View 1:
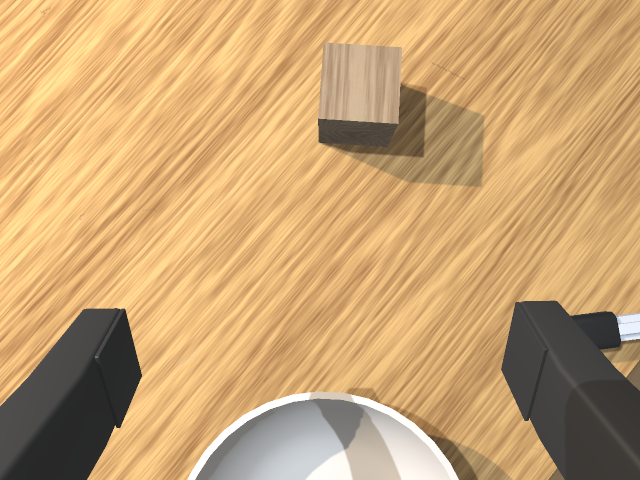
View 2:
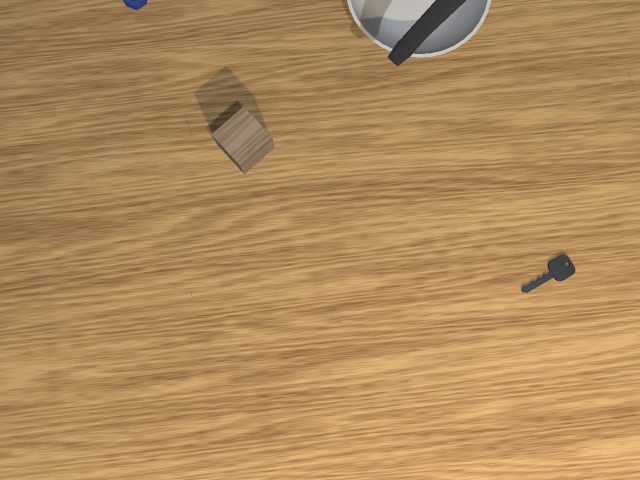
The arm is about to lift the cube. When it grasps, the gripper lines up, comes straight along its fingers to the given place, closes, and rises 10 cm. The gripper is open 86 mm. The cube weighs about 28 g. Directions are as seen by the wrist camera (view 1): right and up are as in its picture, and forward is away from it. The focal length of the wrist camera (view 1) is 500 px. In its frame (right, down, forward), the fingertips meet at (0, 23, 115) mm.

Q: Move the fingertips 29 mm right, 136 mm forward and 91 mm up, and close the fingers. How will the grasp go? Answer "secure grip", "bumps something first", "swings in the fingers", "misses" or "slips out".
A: secure grip

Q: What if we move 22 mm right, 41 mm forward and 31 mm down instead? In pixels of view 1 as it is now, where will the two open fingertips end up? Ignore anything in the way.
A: (252, 414) and (528, 410)

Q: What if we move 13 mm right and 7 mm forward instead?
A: (197, 337) and (549, 331)

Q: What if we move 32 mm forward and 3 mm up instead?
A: (174, 312) and (467, 307)

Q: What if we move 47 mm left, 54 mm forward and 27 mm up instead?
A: (54, 229) and (308, 224)

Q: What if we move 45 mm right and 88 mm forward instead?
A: (325, 298) and (537, 294)

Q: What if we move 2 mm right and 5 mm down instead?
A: (141, 364) and (515, 358)
